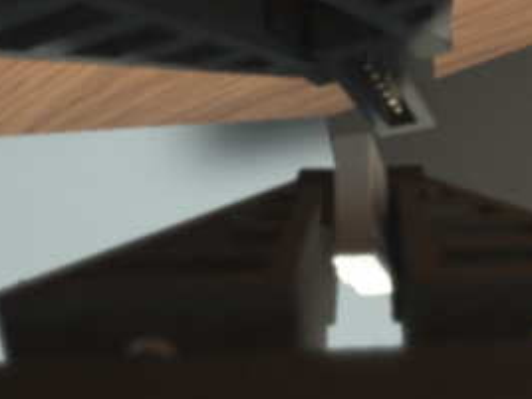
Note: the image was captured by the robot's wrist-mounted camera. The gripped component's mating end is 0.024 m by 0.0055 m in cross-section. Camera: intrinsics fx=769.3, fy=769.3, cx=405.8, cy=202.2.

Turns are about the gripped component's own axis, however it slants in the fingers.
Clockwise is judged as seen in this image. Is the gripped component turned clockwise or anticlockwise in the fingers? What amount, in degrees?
anticlockwise, 8 degrees
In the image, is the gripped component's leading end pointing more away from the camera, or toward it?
away
